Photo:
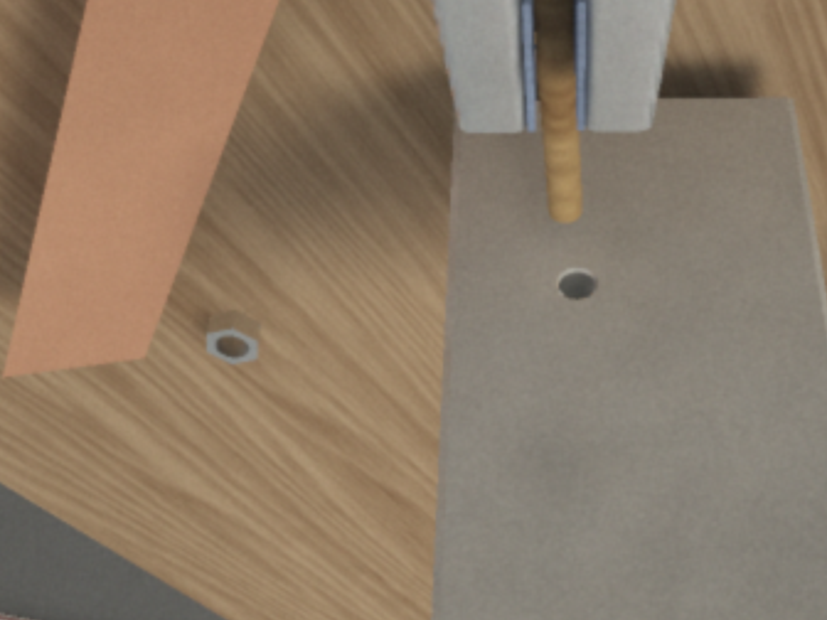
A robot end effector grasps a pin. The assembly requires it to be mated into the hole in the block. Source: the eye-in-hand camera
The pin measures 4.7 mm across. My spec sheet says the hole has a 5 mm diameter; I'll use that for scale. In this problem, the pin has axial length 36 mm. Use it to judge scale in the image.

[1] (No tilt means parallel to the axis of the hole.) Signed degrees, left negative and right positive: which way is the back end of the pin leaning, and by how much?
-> -2°
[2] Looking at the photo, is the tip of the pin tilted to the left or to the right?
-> To the right.
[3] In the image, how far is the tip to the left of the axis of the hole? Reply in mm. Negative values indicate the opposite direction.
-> 1.5
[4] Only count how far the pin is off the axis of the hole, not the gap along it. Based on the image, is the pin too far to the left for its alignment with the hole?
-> Yes
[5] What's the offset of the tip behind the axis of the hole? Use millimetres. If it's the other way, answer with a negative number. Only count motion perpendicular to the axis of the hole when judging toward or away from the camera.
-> 12.0
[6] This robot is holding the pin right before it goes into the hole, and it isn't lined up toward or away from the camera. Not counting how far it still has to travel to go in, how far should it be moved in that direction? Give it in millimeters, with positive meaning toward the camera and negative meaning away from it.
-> +12.0 mm
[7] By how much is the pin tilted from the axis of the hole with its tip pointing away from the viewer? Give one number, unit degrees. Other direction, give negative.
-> 1
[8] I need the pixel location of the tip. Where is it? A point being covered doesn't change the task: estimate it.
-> (565, 210)
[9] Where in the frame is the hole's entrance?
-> (577, 283)
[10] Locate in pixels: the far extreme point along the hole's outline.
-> (577, 269)
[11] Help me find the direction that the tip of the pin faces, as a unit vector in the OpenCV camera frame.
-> [0.03, 0.49, 0.87]
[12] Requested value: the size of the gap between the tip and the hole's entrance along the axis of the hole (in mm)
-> 1.6
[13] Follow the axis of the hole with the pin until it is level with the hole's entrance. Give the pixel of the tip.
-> (565, 219)
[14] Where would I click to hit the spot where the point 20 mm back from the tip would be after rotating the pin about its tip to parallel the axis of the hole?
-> (564, 89)
